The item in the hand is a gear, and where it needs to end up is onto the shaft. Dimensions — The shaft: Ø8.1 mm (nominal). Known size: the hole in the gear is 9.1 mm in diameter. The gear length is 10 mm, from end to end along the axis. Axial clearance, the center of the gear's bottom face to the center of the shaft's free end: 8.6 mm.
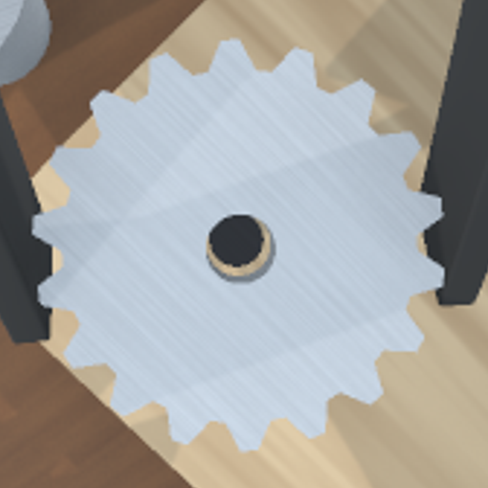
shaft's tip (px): (236,240)
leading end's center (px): (238,243)
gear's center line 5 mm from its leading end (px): (239,246)
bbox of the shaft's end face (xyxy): [209, 213, 263, 266]
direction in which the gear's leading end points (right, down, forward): [0.01, -0.23, 0.97]
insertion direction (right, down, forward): [0.01, -0.24, 0.97]
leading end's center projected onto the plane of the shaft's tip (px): (236,239)
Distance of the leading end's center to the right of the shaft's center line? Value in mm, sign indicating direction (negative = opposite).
0.0
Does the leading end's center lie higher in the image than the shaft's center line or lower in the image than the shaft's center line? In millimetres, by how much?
higher, 0.1 mm
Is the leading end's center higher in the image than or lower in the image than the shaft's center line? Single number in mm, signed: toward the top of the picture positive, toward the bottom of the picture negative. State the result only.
+0.1
